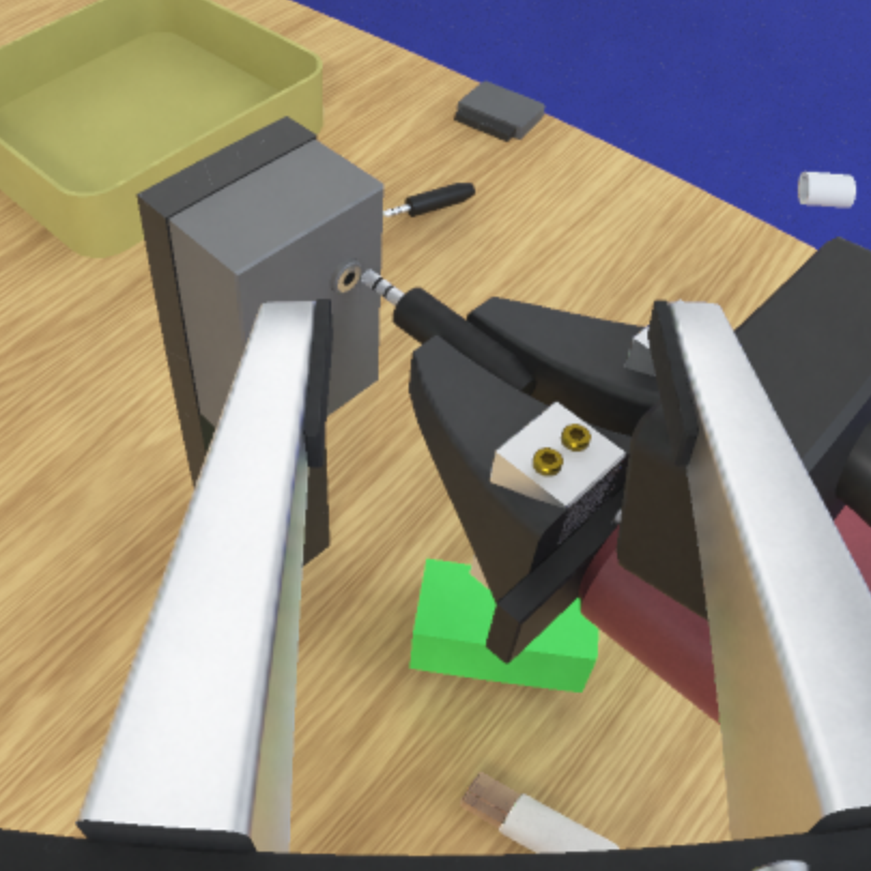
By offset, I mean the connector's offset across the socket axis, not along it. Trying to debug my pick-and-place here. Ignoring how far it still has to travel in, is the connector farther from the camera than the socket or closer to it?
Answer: Farther
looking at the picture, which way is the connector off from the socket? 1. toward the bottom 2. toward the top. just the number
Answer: 2
